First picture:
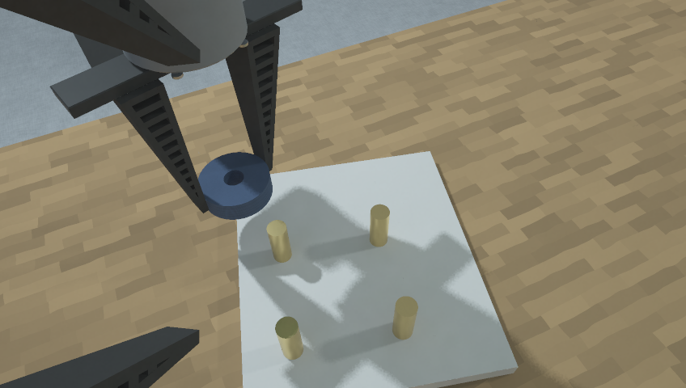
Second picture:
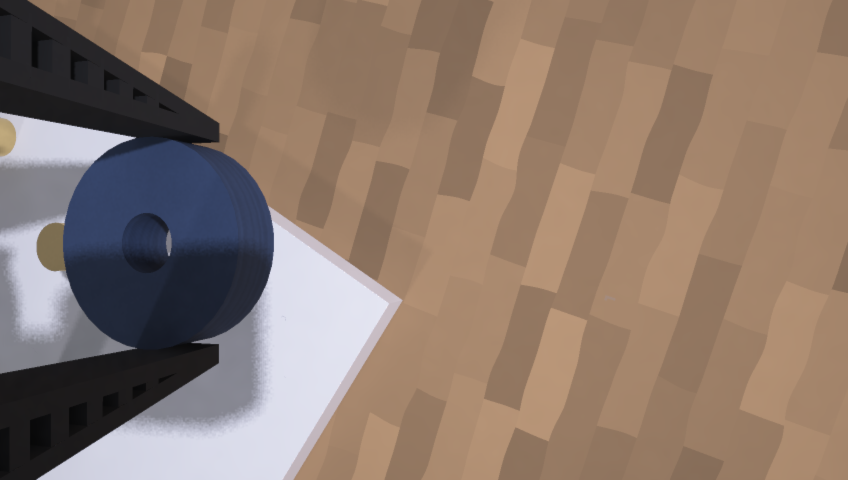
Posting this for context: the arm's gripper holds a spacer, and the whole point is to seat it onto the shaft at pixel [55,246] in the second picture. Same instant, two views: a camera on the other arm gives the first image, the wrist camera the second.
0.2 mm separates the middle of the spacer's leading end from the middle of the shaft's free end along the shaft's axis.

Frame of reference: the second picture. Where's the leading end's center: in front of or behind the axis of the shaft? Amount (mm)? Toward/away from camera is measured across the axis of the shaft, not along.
In front, 39.2 mm
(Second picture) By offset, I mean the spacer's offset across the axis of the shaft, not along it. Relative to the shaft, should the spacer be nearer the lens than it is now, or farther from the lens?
Farther
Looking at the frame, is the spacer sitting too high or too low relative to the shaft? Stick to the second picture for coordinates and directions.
Too high
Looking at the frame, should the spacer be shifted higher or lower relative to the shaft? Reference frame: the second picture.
Lower
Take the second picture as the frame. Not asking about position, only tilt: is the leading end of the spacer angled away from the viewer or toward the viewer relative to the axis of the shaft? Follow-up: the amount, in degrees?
0°
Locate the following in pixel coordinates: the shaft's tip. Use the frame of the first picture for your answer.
(276, 227)
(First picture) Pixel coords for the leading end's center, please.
(238, 192)
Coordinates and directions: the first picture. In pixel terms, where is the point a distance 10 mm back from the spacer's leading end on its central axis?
(235, 181)
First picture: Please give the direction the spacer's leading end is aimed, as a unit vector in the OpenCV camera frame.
[0.02, 0.63, 0.77]
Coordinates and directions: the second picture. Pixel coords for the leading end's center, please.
(189, 243)
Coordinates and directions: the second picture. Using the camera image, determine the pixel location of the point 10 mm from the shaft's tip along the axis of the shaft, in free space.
(19, 247)
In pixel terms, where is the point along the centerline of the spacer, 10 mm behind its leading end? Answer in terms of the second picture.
(159, 243)
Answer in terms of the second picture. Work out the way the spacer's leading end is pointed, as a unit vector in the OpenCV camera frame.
[0.31, 0.01, 0.95]
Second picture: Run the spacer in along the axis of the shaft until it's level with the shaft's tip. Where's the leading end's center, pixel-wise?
(189, 243)
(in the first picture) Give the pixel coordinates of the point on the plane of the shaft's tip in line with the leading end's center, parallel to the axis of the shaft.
(238, 192)
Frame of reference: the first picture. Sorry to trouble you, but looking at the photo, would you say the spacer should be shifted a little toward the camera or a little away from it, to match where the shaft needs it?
toward
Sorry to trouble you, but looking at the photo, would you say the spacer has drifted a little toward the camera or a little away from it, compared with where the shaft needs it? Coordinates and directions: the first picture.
away
